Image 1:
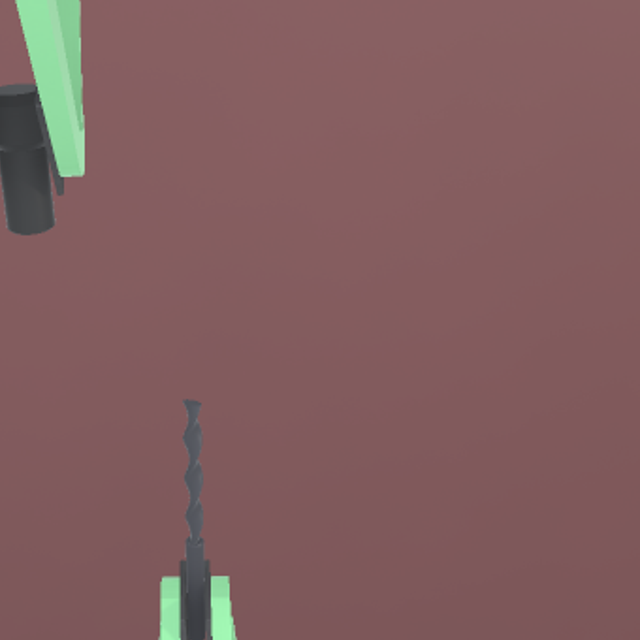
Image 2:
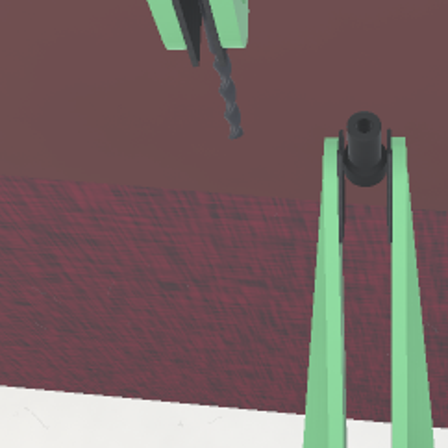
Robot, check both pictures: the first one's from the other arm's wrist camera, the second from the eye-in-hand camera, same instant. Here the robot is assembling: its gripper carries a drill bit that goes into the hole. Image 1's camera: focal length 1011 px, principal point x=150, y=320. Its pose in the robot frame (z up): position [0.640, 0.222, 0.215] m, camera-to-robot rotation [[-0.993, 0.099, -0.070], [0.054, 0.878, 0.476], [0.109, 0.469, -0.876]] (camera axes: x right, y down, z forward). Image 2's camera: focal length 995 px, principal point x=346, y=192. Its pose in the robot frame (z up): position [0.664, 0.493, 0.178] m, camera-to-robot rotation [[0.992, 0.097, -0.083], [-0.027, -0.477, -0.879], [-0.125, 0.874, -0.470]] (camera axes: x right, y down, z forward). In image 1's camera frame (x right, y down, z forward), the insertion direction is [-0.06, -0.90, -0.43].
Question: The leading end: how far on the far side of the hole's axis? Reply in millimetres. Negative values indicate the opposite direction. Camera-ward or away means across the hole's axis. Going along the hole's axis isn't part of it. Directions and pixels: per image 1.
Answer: -19.1
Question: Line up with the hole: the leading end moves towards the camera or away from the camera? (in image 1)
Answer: away
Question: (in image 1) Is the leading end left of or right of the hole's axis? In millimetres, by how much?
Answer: right, 24.8 mm
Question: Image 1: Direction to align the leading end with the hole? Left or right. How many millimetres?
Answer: left, 24.8 mm
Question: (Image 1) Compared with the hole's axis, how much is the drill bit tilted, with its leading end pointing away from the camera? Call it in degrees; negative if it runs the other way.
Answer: -3
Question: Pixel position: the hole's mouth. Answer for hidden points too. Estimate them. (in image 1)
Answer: x=31, y=227
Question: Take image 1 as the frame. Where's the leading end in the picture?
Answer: x=191, y=402
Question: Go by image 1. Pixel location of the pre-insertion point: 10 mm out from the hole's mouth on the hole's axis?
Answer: x=37, y=280
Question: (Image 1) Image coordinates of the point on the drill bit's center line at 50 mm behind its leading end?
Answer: x=196, y=619
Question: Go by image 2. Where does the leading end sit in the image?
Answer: x=236, y=135
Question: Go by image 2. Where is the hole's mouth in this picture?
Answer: x=364, y=125
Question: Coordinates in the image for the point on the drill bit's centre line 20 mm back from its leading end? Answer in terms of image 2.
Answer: x=225, y=80
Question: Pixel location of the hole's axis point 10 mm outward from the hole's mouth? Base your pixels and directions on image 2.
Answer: x=363, y=104
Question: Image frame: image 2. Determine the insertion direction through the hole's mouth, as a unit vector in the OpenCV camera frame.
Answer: [0.03, 0.43, 0.90]
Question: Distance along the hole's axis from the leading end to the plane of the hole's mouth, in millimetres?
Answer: 26.7 mm
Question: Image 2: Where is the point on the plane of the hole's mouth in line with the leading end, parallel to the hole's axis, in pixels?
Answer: x=251, y=190
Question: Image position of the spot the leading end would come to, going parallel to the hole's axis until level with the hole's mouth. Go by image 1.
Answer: x=184, y=255
